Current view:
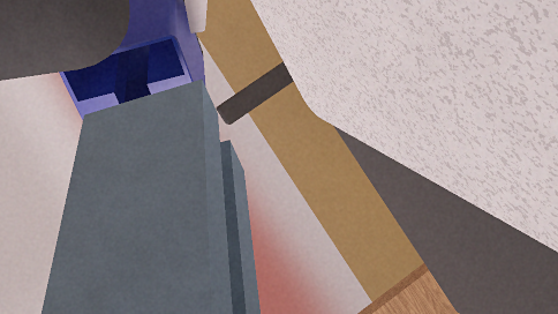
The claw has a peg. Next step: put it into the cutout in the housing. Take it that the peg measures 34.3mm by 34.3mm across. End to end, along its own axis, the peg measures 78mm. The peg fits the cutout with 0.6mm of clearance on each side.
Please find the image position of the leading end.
(165, 143)
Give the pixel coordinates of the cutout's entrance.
(134, 98)
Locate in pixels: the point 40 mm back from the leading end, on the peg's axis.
(161, 264)
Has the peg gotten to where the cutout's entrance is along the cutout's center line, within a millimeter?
no
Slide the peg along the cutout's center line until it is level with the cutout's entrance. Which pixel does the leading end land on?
(166, 92)
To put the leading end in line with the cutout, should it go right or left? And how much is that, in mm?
left, 10 mm
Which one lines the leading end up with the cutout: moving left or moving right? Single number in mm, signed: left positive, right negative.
10
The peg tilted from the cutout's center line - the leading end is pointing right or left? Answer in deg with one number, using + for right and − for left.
1
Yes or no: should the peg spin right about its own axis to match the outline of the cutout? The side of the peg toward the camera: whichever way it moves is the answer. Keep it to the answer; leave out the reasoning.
yes
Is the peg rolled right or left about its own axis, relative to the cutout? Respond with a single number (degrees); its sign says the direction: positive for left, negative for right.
4
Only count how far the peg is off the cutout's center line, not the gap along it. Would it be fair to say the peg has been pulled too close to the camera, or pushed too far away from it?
pulled
